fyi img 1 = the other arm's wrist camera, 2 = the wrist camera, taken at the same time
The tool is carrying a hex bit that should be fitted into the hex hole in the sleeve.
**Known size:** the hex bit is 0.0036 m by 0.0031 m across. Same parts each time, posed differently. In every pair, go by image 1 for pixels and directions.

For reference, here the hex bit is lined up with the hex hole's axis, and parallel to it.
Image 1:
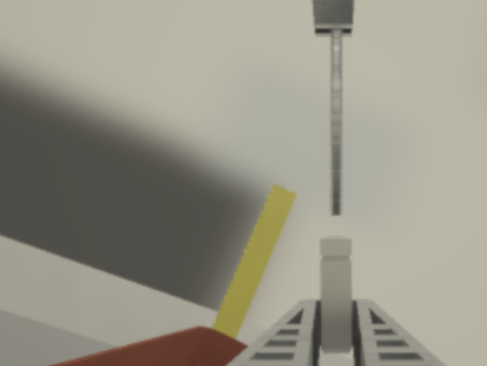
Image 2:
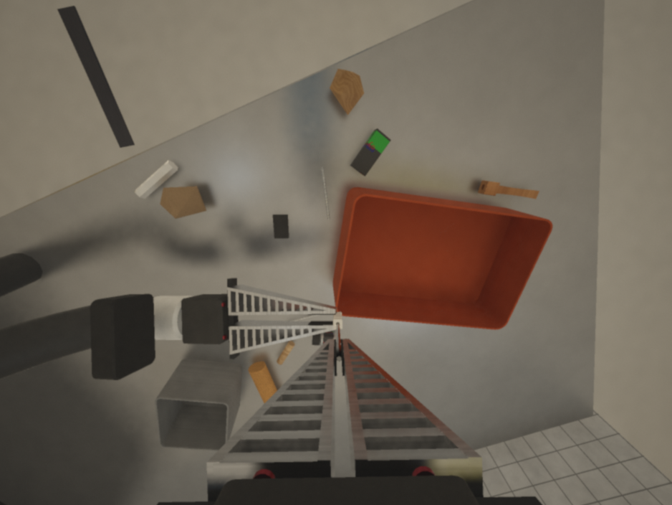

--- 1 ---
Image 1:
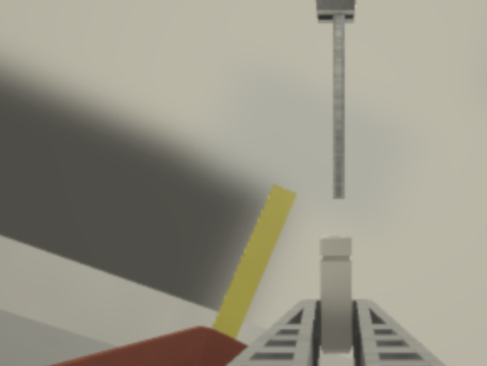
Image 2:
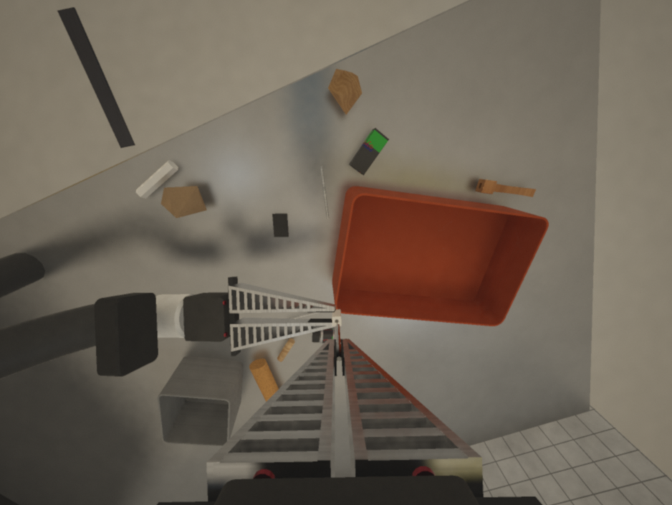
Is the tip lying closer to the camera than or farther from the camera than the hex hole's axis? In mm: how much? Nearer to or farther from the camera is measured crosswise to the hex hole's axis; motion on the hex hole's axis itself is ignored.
0.9 mm farther

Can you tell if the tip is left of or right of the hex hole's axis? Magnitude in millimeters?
0.8 mm right

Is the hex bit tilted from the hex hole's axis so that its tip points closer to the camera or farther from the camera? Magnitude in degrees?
0 deg

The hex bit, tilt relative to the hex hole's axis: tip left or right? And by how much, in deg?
0 deg
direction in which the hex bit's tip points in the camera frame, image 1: [0.00, 0.99, -0.14]
